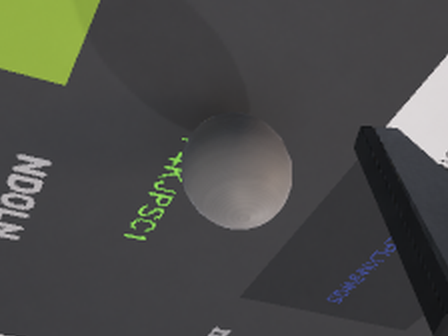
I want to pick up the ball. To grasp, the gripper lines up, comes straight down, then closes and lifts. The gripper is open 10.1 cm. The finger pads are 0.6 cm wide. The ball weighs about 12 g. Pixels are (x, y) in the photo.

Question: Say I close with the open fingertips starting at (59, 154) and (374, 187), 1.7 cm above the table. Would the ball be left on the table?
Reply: No.
